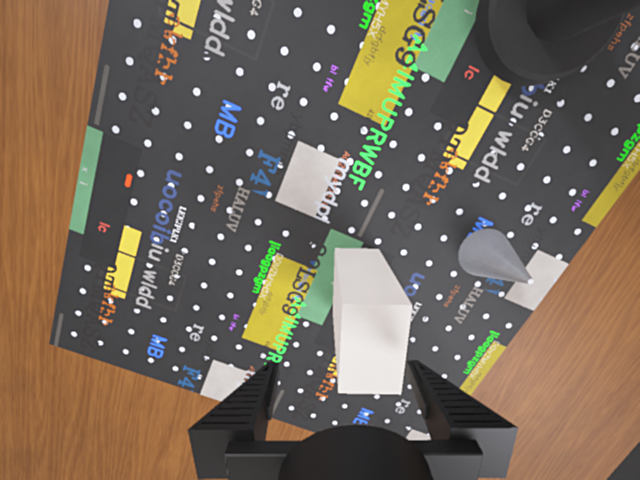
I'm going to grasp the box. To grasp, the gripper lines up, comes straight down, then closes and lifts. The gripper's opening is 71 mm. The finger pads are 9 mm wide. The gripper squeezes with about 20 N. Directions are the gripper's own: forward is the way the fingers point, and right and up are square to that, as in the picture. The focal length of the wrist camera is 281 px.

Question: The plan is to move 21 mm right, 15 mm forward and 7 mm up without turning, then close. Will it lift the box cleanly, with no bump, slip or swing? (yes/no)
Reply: yes

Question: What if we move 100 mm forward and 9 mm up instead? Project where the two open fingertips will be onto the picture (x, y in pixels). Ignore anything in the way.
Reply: [295, 278] and [374, 277]

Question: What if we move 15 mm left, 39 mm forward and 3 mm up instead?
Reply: [266, 322] and [369, 321]
